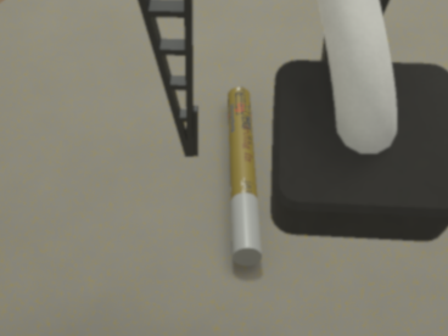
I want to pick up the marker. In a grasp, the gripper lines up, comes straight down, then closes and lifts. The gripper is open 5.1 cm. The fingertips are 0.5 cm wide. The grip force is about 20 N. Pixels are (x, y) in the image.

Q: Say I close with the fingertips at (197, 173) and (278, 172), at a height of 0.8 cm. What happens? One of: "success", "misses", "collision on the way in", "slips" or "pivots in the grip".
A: success
